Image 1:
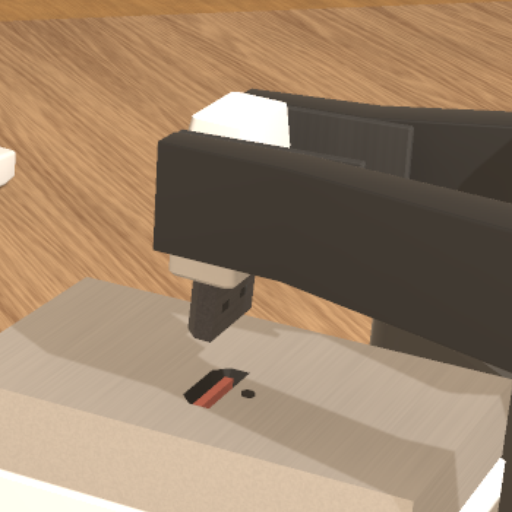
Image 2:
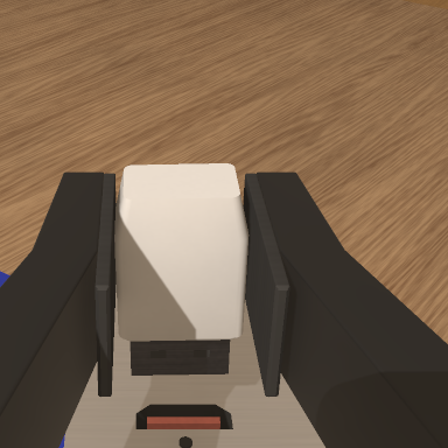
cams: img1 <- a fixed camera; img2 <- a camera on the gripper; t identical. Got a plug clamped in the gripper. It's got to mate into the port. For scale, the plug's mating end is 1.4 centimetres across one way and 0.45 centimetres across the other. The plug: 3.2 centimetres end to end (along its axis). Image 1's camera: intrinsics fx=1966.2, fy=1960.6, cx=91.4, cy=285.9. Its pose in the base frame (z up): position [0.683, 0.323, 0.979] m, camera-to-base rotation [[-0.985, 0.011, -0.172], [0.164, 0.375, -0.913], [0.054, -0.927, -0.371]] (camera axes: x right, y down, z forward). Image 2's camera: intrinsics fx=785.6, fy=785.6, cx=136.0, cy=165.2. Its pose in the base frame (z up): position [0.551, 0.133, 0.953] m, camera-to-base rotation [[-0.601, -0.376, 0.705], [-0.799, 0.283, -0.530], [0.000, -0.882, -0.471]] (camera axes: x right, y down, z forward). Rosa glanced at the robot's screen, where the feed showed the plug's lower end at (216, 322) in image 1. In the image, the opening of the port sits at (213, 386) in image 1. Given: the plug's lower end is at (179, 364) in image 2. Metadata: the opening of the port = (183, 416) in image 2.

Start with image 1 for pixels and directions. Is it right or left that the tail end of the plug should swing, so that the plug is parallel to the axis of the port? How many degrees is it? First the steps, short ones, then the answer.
Lower end at (216, 322)
30 mm back along its center line: (239, 121)
If it were straight, that would be at (234, 118)
The difference has a component of 5.1 px right
At about 7.43 px/mm, that's 5.1 / 7.43 = 0.7 mm
Its tail end leans asin(0.7 / 30) = 1° that way, so its lower end points left
Answer: left, 1°
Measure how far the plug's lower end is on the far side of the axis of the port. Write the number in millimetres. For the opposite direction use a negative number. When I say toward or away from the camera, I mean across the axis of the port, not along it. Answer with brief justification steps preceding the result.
Image 1: lower end at (216, 322), port at (213, 386)
Image 2: lower end at (179, 364), port at (183, 416)
Let g be the gap along the axis, d the offset away from image 1's camera, and s the offset to the right in image 1
s ≈ -0.3 mm
In image 1 it looks 9.0 mm out along the axis: 0.91 g + 0.41 d = 9.0
In image 2 it looks -1.0 mm across the axis (right is positive): 0.89 d + 0.45 s = -1.0
Solving: g = 10.3 mm, d = -1.0 mm
Answer: -1.0
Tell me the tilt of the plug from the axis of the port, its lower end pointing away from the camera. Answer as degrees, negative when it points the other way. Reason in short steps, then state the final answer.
If it were straight, the plug would be seen about 67° from end-on
It's seen about 66° from end-on
Its tail end leans 67 - 66 = 1° toward the camera, so its lower end points away from the camera
Answer: 1
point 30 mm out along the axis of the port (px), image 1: (230, 188)
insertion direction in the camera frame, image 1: [-0.05, 0.93, 0.37]
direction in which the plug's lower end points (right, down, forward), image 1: [-0.07, 0.91, 0.40]
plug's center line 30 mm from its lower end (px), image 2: (180, 191)
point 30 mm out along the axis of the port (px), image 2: (189, 253)
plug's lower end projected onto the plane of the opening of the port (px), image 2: (177, 416)
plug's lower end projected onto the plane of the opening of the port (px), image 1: (211, 388)
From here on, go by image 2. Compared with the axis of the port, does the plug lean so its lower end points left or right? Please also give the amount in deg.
right, 1°
